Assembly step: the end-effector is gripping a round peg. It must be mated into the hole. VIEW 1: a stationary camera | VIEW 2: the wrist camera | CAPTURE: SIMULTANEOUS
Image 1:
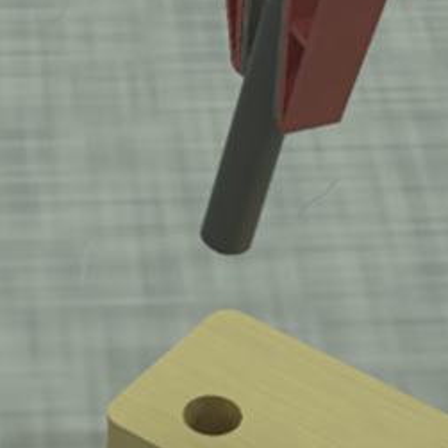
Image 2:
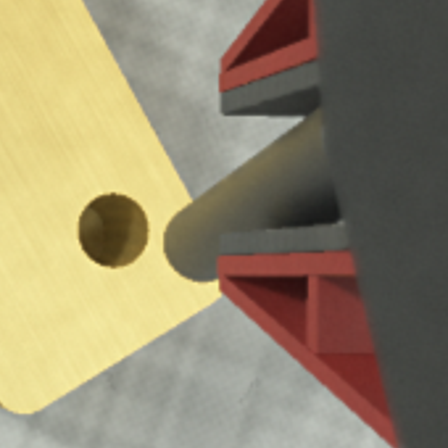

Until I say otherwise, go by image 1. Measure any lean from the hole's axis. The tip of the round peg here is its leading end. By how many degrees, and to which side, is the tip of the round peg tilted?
10° to the left
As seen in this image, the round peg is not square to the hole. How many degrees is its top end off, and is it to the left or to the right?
10 degrees, to the right
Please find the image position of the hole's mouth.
(212, 415)
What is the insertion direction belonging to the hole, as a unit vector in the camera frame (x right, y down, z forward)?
[-0.02, 0.75, 0.66]
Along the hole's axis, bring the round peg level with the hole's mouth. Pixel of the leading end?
(214, 401)
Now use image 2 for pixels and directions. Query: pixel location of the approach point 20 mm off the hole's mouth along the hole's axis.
(164, 223)
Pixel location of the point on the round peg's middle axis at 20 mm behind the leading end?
(251, 213)
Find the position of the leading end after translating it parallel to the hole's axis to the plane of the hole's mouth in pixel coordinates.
(101, 253)
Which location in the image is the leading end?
(199, 245)
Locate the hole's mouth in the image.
(113, 230)
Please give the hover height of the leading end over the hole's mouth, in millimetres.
35.7 mm
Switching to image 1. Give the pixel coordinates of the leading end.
(224, 241)
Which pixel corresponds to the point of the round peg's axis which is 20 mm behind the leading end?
(251, 150)
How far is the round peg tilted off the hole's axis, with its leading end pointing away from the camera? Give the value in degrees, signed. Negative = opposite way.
3
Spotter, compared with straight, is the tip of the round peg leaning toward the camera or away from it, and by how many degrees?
Away from the camera, 3°
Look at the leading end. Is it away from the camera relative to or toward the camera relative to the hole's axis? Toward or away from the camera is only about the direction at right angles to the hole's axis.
Away
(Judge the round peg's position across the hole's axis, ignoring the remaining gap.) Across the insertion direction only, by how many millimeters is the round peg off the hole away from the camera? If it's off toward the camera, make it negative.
+3.7 mm
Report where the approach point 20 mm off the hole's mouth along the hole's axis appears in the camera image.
(218, 328)
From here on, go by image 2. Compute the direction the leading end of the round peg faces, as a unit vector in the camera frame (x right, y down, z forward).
[-0.06, 0.14, 0.99]
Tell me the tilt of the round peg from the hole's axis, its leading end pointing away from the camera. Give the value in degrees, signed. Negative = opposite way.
7
